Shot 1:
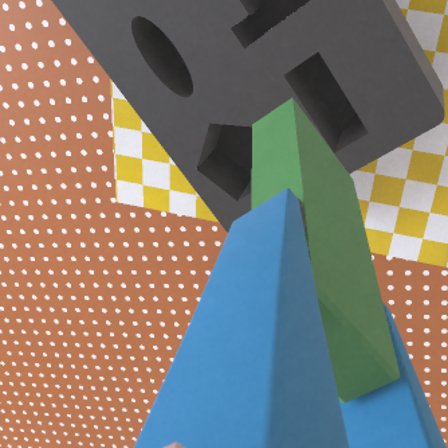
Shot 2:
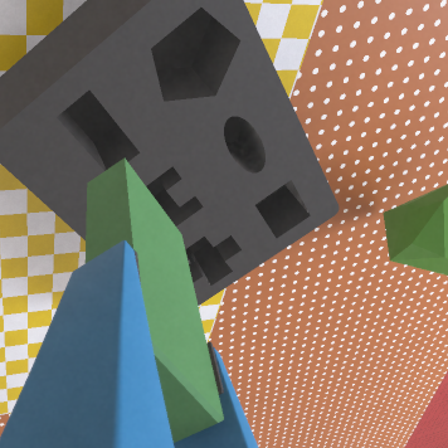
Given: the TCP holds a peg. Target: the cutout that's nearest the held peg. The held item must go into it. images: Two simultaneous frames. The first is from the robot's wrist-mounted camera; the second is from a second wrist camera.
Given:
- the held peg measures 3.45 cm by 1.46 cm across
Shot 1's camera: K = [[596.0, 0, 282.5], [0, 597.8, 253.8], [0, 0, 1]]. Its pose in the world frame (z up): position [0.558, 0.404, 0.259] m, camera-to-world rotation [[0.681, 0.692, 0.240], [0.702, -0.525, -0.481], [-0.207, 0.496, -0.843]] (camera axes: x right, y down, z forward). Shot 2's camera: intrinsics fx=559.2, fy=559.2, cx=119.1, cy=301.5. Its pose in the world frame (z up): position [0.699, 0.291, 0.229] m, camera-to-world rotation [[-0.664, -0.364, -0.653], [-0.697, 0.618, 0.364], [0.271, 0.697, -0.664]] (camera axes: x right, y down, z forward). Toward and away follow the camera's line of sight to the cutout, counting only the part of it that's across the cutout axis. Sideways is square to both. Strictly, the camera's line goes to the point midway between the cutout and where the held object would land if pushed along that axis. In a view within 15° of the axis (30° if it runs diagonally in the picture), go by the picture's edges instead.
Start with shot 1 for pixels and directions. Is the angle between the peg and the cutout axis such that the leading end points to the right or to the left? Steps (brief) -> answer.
Leading end at [304, 151]
50 mm back along its center line: [316, 249]
If it were straight, that would be at [267, 224]
The difference has a component of 55.9 px to the right
At about 4.09 px/mm, that's 55.9 / 4.09 = 13.7 mm
Its tail end leans asin(13.7 / 50) = 16° that way, so its leading end points to the left
Answer: left
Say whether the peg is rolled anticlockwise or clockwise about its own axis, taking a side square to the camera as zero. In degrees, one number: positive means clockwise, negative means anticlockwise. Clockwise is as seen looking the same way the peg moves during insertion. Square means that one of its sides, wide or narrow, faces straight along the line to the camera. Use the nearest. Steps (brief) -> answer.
Across its leading end, its midline runs from [288, 161] to [320, 140]
Square to the camera, that would run from [285, 153] to [323, 148]
So it's rolled about 27° anticlockwise
Answer: -27
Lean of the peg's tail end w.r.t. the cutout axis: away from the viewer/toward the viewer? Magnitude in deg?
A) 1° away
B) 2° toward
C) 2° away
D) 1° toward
C
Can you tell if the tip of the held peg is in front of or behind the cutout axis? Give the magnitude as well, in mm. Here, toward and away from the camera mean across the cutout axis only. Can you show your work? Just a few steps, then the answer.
Shot 1: leading end at [304, 151], cutout at [326, 104]
Shot 2: leading end at [136, 207], cutout at [100, 135]
Let g be the gap along the axis, d the offset away from shot 1's camera, and s the offset to the right in shot 1
s ≈ 0.5 mm
In shot 1 it looks 15.6 mm out along the axis: 0.31 g + 0.95 d = 15.6
In shot 2 it looks 25.9 mm out along the axis: 0.54 g - 0.57 d - 0.62 s = 25.9
Solving: g = 49.0 mm, d = 0.4 mm
Answer: 0.4 mm behind
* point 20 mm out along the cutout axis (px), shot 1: [318, 120]
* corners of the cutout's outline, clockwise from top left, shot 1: [283, 75], [318, 51], [368, 133], [334, 153]
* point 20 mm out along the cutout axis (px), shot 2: [113, 162]
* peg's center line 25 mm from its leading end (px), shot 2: [140, 248]
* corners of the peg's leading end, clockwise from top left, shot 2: [92, 182], [123, 161], [176, 232], [147, 249]
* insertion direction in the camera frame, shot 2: [-0.27, -0.70, 0.66]
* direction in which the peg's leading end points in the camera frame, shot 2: [-0.03, -0.62, 0.78]
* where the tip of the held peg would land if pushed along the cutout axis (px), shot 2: [99, 134]
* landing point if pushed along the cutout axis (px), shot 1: [327, 105]
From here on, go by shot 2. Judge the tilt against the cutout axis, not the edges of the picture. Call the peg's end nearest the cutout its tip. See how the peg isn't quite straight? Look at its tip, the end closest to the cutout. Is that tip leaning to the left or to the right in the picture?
Right
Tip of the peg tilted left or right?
Right
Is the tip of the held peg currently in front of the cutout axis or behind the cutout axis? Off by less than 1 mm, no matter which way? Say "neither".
neither
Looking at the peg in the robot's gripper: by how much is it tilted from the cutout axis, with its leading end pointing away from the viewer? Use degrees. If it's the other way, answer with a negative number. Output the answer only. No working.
13
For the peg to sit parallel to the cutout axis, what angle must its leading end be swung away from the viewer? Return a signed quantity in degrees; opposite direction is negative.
-13
